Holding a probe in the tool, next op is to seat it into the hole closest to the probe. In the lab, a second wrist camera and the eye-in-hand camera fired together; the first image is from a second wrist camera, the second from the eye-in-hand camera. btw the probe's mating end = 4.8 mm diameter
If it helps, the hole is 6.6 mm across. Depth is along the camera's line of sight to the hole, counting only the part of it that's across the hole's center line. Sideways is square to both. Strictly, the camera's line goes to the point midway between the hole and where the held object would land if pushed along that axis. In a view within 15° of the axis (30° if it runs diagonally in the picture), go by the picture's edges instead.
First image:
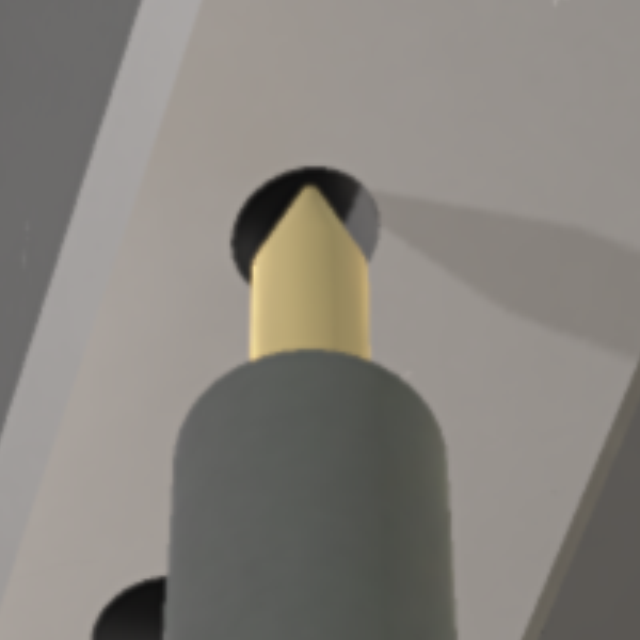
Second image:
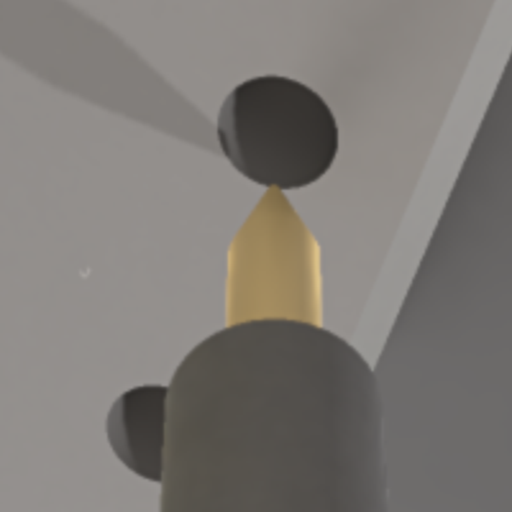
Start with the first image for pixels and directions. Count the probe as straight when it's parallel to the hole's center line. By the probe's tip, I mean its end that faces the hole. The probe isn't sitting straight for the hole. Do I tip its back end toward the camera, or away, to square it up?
Away
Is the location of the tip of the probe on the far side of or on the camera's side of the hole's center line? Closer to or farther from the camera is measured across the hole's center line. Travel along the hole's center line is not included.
Camera's side
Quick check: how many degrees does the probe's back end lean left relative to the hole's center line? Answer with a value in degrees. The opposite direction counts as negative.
12
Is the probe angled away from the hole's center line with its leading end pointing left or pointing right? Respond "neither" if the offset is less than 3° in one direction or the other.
Right
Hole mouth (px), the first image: [305, 235]
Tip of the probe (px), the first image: [310, 194]
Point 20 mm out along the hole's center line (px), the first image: [426, 482]
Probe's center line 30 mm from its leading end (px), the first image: [310, 589]
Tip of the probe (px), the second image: [273, 190]
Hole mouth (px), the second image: [277, 133]
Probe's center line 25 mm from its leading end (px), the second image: [273, 449]
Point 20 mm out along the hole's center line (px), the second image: [179, 318]
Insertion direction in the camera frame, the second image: [0.24, -0.57, 0.78]
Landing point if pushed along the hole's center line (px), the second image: [279, 179]
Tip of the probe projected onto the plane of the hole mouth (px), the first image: [302, 179]
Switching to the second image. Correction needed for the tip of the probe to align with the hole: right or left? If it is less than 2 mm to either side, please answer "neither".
neither
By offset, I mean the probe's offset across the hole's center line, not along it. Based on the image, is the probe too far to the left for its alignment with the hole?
No
